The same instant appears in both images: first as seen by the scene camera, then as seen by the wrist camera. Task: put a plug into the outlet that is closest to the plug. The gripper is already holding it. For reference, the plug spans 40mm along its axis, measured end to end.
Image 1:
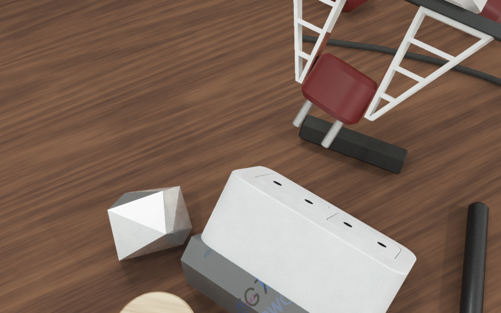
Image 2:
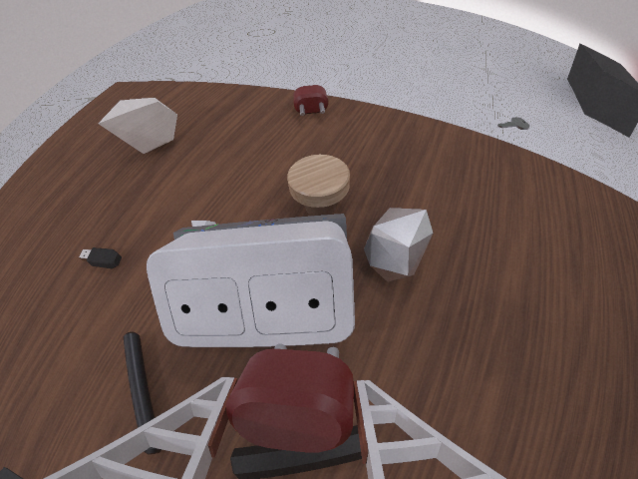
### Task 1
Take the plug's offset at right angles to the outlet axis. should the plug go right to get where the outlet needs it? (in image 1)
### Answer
yes
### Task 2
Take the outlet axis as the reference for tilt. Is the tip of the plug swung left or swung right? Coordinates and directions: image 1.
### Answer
It's swung left.
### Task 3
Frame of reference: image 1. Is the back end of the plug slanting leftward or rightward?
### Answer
It slants rightward.
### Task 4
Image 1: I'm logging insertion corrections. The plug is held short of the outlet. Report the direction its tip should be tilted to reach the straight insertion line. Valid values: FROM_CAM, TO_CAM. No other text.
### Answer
TO_CAM
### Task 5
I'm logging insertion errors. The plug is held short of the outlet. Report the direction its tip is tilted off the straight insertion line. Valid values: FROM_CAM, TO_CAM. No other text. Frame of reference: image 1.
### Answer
FROM_CAM
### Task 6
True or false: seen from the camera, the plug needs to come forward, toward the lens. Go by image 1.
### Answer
True
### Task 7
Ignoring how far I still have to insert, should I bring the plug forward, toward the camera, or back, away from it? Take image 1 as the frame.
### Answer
I should bring it forward.
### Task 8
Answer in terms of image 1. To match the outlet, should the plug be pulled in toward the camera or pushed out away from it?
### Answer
Pulled in
